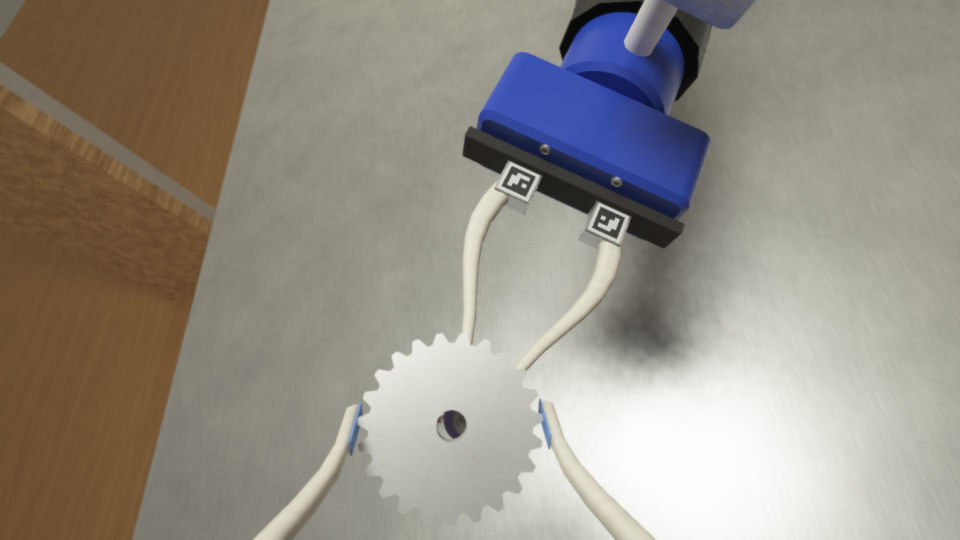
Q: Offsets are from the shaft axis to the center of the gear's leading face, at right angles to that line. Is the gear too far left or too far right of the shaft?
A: left
